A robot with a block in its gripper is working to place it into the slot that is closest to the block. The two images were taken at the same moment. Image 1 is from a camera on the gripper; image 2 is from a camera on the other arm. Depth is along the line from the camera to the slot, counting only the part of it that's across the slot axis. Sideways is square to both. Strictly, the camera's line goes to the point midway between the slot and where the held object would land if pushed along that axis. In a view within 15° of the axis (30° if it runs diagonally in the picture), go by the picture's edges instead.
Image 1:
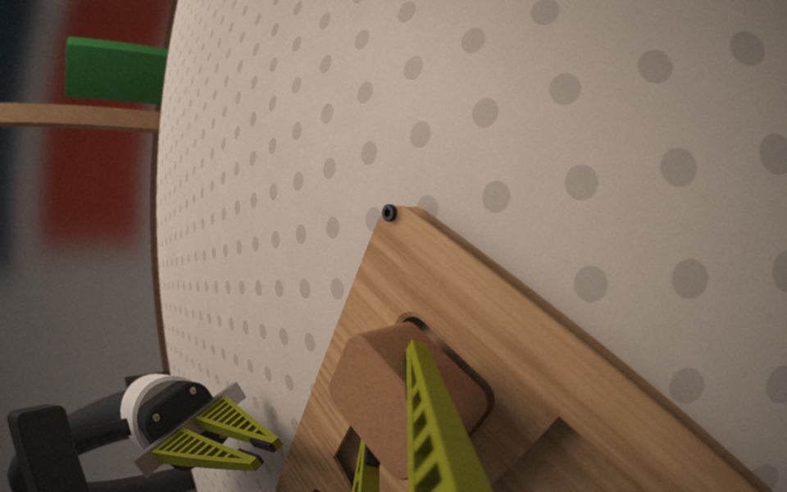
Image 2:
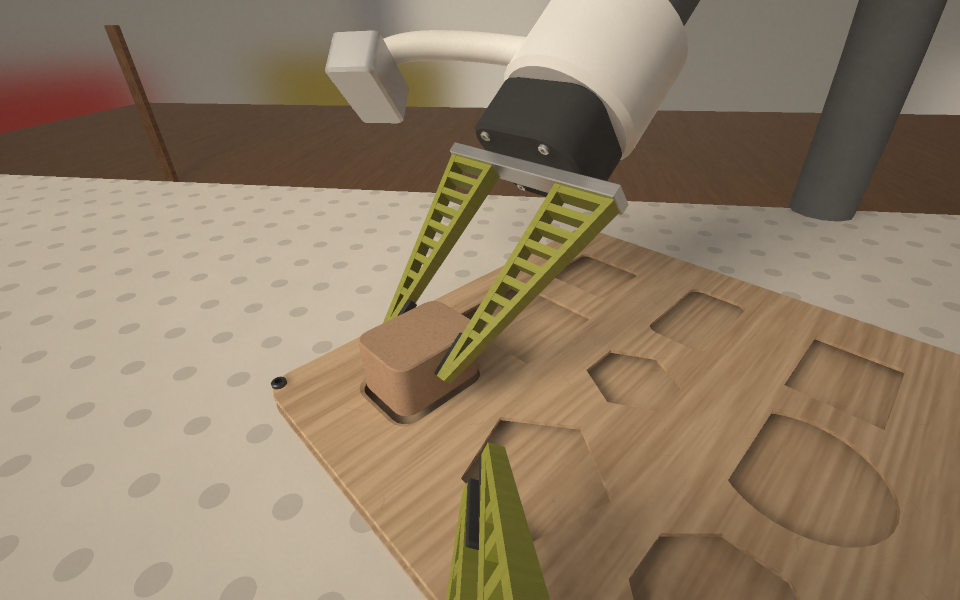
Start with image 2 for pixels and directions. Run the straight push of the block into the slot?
Yes. It's lined up and straight, so guide it straight in.

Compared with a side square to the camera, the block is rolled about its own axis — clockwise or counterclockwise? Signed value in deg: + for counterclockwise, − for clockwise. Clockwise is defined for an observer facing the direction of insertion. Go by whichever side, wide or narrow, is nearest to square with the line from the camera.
34
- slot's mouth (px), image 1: (429, 385)
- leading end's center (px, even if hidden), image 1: (427, 387)
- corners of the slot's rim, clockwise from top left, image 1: (407, 308), (501, 397), (451, 459), (374, 374)
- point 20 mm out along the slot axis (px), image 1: (391, 402)
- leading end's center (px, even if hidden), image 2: (423, 376)
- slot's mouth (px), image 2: (423, 378)
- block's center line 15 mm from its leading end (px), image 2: (420, 351)
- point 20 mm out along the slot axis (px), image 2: (419, 345)
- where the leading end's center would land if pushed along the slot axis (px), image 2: (423, 378)
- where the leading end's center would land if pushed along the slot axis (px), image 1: (430, 386)
